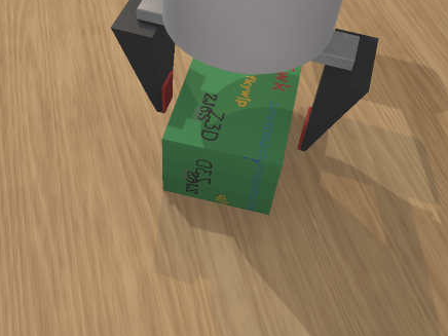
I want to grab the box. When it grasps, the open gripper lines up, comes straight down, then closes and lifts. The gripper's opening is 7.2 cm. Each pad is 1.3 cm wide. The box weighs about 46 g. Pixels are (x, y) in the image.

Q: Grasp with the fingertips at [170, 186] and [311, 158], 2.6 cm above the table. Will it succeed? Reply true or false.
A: false
